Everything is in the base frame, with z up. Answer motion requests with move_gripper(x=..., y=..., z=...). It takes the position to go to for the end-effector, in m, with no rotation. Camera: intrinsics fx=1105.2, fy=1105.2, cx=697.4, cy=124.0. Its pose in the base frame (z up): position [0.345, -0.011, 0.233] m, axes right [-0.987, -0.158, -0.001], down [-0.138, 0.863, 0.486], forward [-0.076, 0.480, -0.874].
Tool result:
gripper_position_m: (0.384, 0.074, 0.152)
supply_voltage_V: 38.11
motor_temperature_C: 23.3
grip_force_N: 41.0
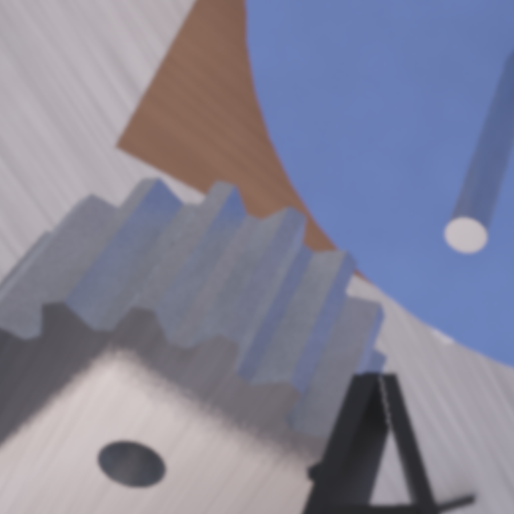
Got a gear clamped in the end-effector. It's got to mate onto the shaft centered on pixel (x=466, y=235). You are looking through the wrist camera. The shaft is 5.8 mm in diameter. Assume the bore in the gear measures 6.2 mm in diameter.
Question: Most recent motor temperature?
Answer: 23.3 C

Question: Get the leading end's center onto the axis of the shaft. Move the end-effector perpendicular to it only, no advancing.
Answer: move_gripper(x=0.363, y=0.084, z=0.152)
